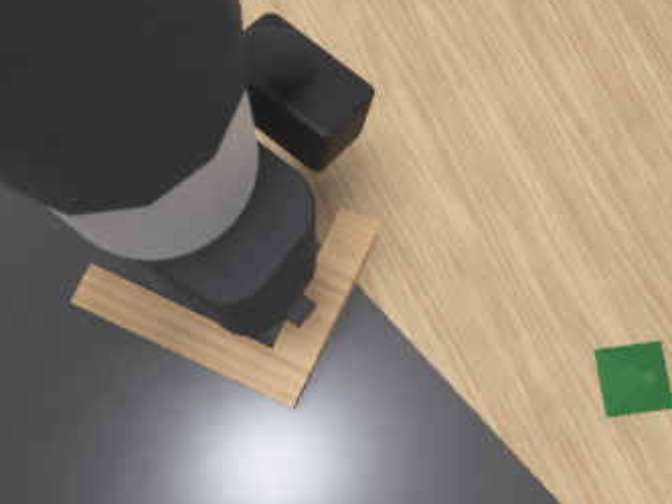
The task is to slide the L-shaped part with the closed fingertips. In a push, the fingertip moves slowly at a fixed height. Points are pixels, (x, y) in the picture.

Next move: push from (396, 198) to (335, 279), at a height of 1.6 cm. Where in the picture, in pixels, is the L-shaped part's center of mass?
(247, 320)

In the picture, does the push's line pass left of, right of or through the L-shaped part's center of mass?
Right of it

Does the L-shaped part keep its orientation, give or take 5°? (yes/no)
no
